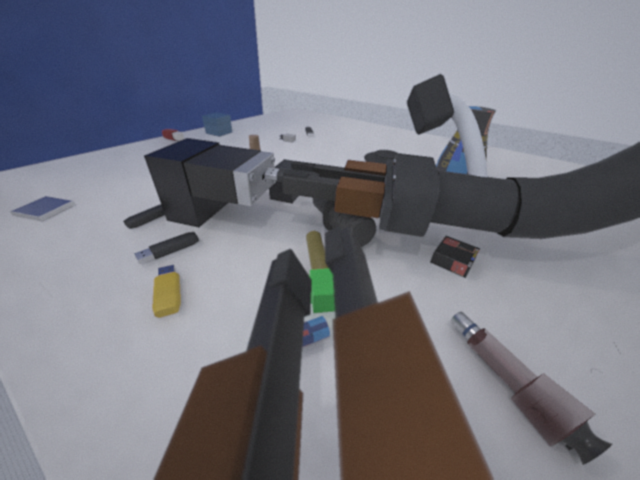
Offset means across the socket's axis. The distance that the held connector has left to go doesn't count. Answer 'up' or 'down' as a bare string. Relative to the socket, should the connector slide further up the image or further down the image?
down
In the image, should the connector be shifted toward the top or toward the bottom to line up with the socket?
Toward the bottom
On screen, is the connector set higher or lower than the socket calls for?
higher
